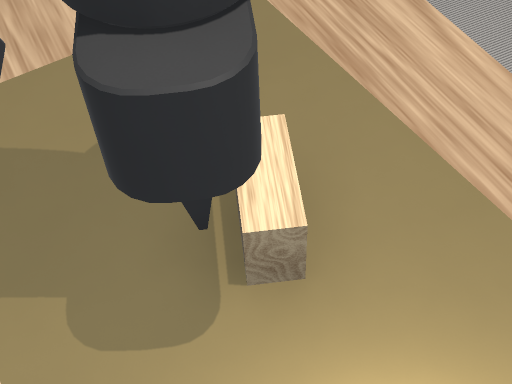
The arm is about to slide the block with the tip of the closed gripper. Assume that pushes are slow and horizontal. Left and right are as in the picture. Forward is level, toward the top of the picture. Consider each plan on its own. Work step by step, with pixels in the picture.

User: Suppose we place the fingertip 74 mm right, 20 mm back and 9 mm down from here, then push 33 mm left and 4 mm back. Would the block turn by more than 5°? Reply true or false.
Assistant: Center of mass: (266, 198)
Path: (352, 261) to (284, 269)
Looking along the push, its line passes 33 mm left of the center of mass.
Pushing on the left turns it clockwise.
Answer: true

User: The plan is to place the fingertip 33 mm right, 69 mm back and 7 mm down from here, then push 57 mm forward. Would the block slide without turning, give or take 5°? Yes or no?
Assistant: Center of mass: (266, 198)
Path: (270, 352) to (267, 246)
The line of the push goes through the center of mass.
That leaves almost no lever to turn it.
Answer: Yes
